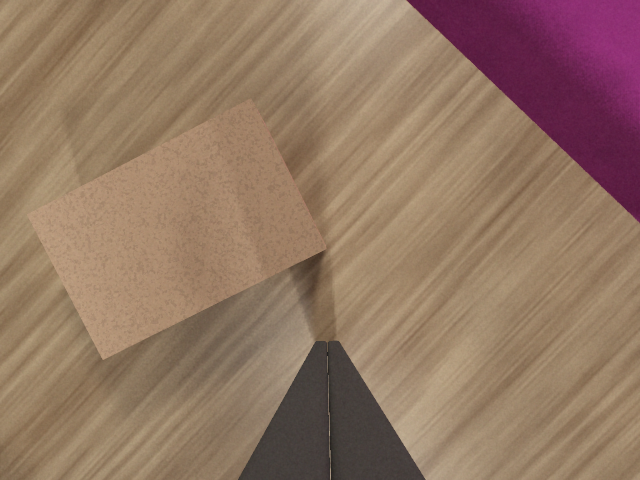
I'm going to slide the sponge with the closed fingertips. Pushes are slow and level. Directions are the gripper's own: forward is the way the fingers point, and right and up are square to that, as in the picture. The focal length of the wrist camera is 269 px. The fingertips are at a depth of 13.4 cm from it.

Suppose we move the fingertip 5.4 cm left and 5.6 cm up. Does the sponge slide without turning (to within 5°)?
Yes
